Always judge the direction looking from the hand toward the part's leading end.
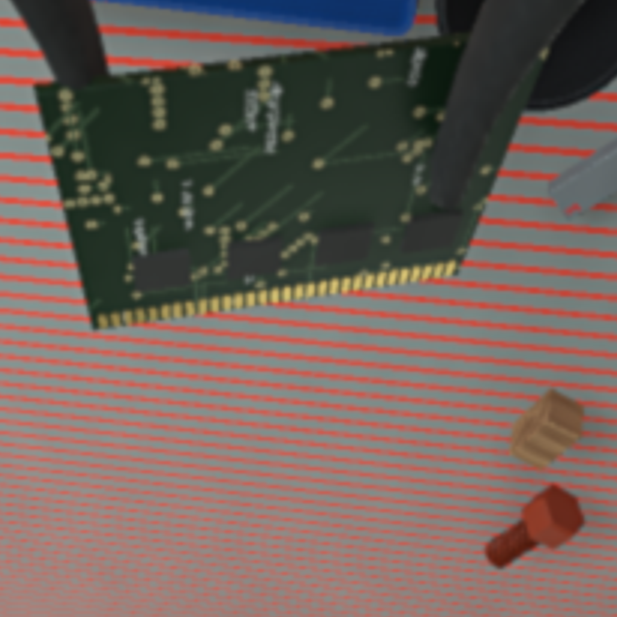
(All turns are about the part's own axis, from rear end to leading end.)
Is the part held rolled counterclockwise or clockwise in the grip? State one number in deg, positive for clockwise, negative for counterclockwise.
-15

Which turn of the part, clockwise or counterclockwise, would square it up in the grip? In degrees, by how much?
clockwise, 15 deg
